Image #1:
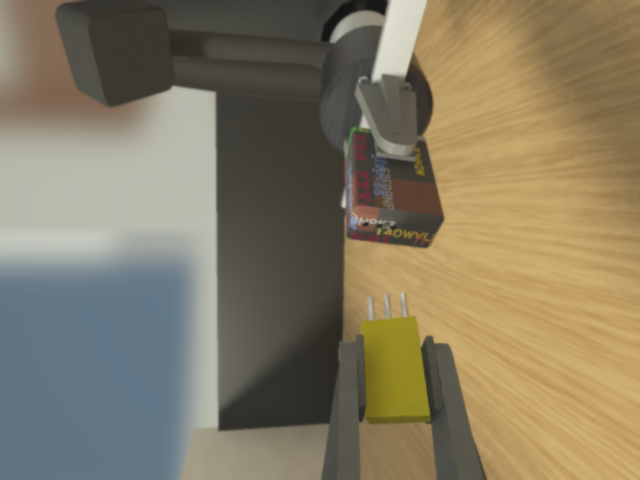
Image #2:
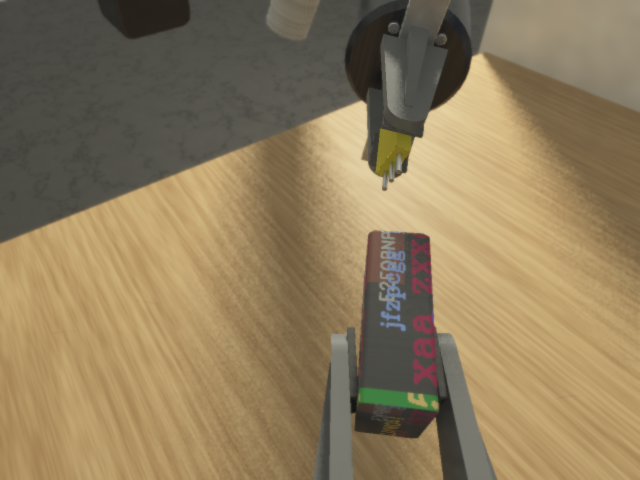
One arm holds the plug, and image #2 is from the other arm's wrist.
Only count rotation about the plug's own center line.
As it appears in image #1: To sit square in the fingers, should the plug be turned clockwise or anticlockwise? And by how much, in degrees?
13 deg clockwise
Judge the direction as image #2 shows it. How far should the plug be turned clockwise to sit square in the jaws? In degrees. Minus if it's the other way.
-13
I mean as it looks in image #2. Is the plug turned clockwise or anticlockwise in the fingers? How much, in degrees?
13 deg clockwise
